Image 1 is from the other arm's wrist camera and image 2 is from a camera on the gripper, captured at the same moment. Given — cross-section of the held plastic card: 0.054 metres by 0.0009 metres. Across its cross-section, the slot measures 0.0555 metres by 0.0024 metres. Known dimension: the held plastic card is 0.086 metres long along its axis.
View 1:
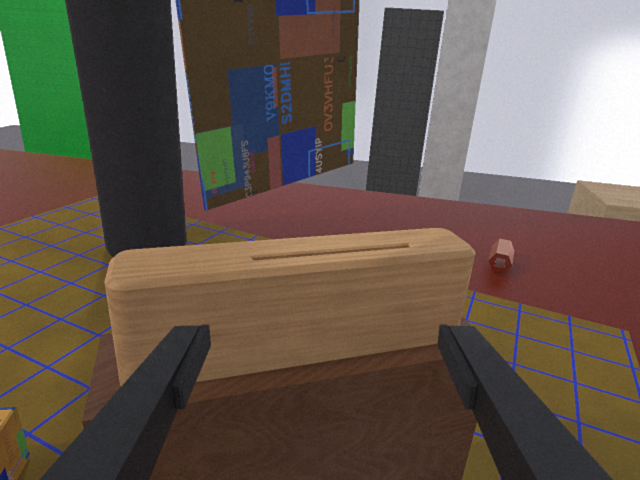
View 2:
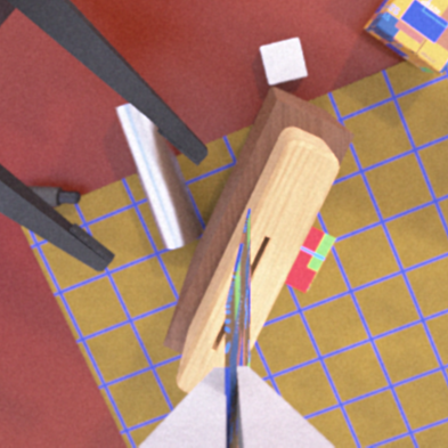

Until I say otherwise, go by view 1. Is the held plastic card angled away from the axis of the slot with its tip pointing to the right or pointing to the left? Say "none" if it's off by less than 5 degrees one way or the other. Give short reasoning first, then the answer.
Tip at (287, 184)
30 mm back along its center line: (283, 77)
If it were straight, that would be at (290, 76)
The difference has a component of 6.5 px to the left
At about 3.8 px/mm, that's 6.5 / 3.8 = 1.7 mm
Its back end leans asin(1.7 / 30) = 3° that way, so its tip points to the right
Answer: none
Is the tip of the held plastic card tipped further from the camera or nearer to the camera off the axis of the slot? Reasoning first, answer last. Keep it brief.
If it were straight, the held plastic card would be seen about 73° from end-on
It's seen about 68° from end-on
Its back end leans 73 - 68 = 5° nearer to the camera, so its tip points further from the camera
Answer: Further
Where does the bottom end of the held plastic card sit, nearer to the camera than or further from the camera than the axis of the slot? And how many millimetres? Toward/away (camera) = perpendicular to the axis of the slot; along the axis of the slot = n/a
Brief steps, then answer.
View 1: tip at (287, 184), slot at (335, 251)
View 2: tip at (249, 282), slot at (240, 295)
Let g be the gap along the axis, d the offset away from view 1's camera, and s the offset to the right in view 1
s ≈ -16.3 mm
In view 1 it looks 18.4 mm out along the axis: 0.9 g + 0.43 d + 0.03 s = 18.4
In view 2 it looks 3.0 mm across the axis (right is positive): 0.79 d - 0.61 s = 3.0
Solving: g = 25.2 mm, d = -8.8 mm
Answer: Nearer, 8.8 mm
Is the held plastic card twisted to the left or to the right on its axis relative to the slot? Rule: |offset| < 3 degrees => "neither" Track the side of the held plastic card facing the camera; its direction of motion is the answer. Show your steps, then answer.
Across its tip, its midline runs from (209, 209) to (349, 164)
Matched to the slot, that would run from (197, 194) to (368, 174)
So it's rolled about 25° to the right
Answer: Right
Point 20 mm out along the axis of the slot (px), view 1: (340, 194)
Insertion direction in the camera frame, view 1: [-0.06, 0.92, 0.40]
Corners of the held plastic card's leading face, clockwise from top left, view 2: (248, 212), (250, 212), (250, 352), (248, 352)
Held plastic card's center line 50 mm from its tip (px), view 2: (239, 351)
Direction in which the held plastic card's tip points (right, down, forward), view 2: [0.07, 0.00, 1.00]
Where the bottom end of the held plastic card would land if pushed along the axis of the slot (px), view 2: (250, 254)
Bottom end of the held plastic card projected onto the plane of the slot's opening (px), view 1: (285, 260)
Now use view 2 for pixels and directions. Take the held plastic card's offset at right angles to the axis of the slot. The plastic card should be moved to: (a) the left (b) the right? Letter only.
a
